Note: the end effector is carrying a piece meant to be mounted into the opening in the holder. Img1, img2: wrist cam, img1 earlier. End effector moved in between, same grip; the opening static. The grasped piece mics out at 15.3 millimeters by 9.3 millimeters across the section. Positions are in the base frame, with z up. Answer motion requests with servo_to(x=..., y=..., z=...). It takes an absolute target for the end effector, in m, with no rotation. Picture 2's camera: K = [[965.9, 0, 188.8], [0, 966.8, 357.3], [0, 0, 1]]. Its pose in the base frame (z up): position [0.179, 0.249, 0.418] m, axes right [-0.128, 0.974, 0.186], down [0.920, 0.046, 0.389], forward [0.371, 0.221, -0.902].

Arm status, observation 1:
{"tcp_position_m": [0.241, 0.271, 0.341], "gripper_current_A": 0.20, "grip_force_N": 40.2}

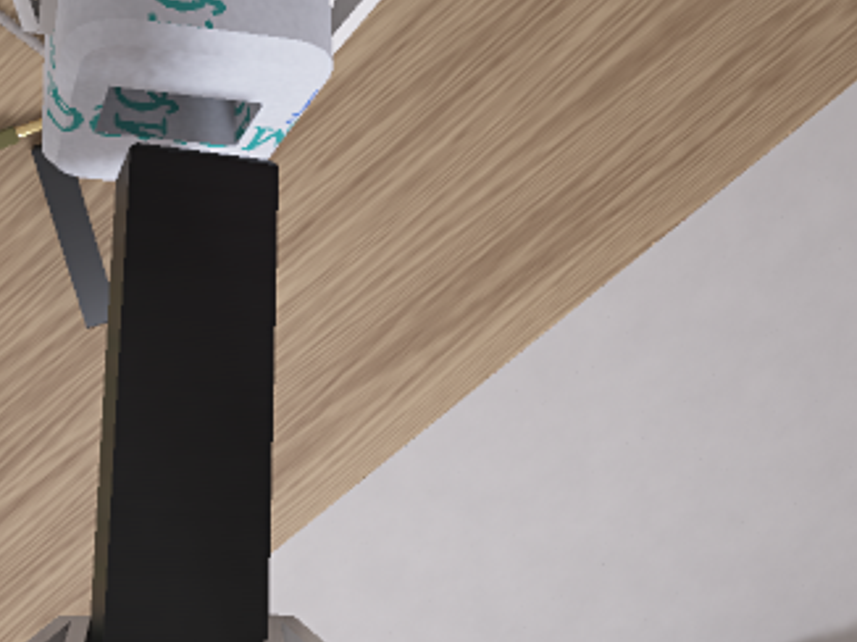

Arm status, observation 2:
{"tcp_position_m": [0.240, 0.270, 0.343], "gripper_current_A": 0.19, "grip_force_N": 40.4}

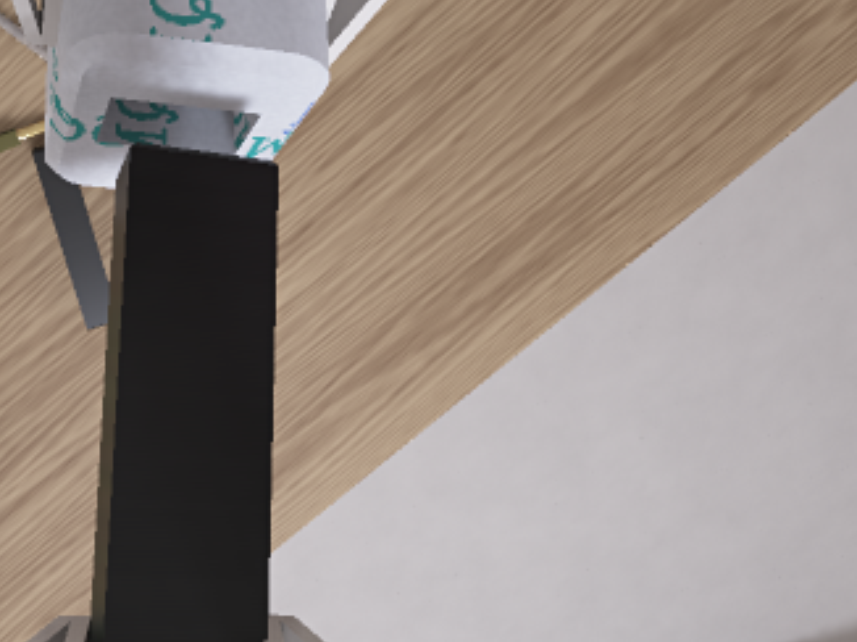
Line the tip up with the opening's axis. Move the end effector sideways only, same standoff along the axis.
servo_to(x=0.243, y=0.269, z=0.338)
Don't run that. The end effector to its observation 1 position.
servo_to(x=0.241, y=0.271, z=0.341)
